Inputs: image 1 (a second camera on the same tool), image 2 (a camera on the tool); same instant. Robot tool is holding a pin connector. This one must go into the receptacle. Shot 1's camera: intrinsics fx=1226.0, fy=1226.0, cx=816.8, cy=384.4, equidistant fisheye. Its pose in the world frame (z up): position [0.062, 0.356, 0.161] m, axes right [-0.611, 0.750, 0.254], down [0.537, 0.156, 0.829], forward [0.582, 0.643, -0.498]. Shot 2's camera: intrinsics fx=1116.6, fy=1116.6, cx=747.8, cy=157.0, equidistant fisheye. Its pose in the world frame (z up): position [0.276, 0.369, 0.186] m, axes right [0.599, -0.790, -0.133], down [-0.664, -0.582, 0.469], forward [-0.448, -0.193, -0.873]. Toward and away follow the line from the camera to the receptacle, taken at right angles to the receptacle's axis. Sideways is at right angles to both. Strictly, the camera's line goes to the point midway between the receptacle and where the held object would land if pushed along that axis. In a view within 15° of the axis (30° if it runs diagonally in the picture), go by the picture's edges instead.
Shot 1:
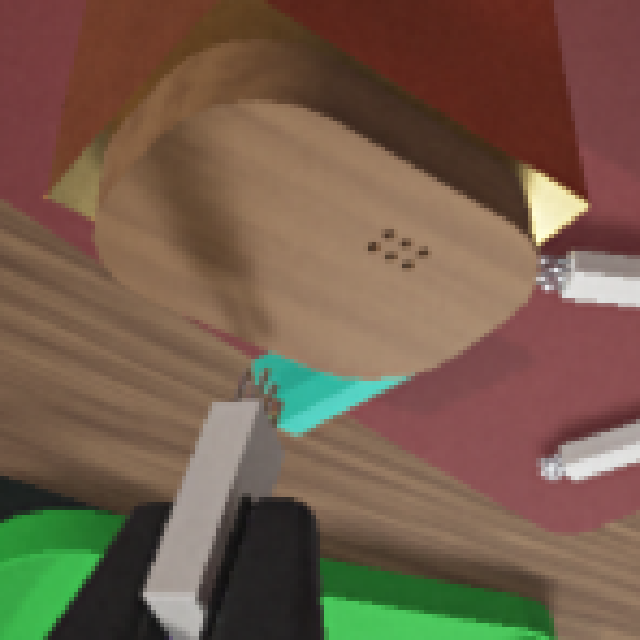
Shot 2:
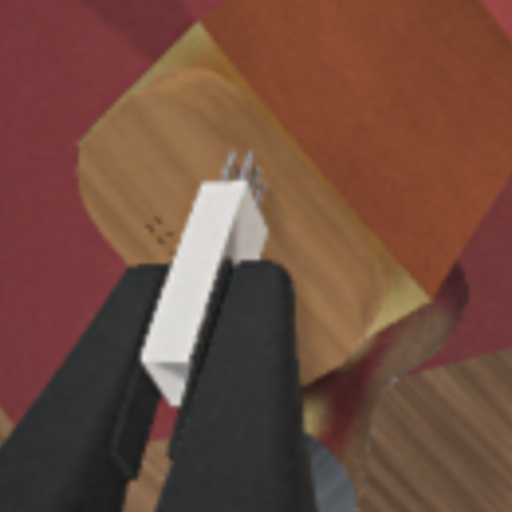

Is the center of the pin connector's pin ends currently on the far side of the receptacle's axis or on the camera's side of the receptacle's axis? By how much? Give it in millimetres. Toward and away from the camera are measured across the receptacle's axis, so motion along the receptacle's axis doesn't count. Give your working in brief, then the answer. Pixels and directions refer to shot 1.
Shot 1: tip at x=264, y=386, receptacle at x=399, y=250
Shot 2: tip at x=248, y=168, receptacle at x=164, y=238
Let g be the gap along the axis, d the offset away from shot 1's camera, and s the offset to the right in shot 1
s ≈ -15.8 mm
In shot 1 it looks 14.3 mm out along the axis: 0.77 g + 0.64 d + 0.05 s = 14.3
In shot 2 it looks -14.2 mm out along the axis: 0.75 g - 0.53 d + 0.38 s = -14.2
Solving: g = 3.1 mm, d = 19.8 mm
Answer: 19.8 mm to the far side
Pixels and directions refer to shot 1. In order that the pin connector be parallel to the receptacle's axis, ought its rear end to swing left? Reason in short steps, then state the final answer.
Tip at x=264, y=386
30 mm back along its center line: x=195, y=593
If it were straight, that would be at x=274, y=626
The difference has a component of 72.1 px left
At about 9.41 px/mm, that's 72.1 / 9.41 = 7.7 mm
Its rear end leans asin(7.7 / 30) = 15° that way, so its tip points right
Answer: no
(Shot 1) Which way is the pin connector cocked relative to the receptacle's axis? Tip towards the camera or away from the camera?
away
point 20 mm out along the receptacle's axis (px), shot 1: x=411, y=409
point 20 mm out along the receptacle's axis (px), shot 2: x=88, y=318
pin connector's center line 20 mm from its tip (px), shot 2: x=208, y=288
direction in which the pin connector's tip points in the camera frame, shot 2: [-0.06, -0.69, 0.72]
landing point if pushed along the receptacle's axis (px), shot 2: x=260, y=157
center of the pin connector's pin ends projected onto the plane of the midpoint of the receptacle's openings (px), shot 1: x=264, y=364
